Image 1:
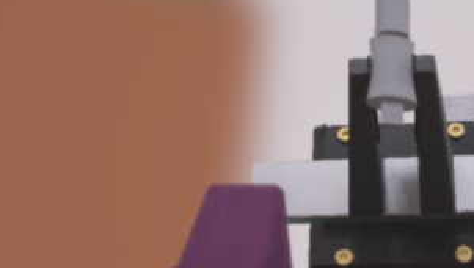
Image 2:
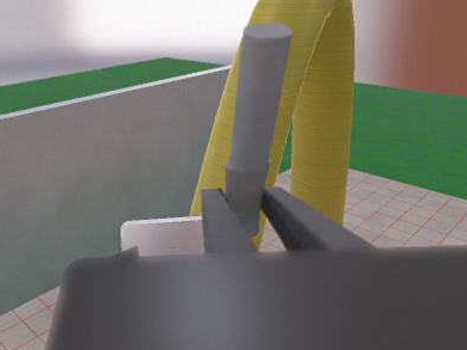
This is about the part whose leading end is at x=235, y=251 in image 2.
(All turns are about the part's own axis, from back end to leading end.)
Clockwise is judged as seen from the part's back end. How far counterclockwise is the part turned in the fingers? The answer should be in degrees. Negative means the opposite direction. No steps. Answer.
10
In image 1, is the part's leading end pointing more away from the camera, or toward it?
Toward
